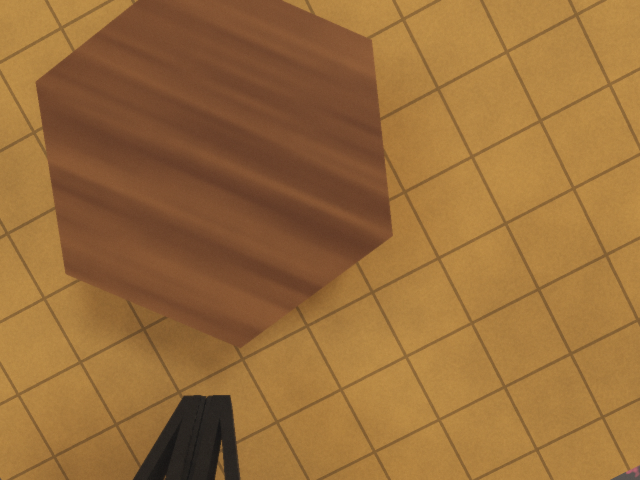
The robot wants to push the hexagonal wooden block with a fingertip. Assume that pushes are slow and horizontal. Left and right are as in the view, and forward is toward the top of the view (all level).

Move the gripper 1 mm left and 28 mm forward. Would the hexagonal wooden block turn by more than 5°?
No.
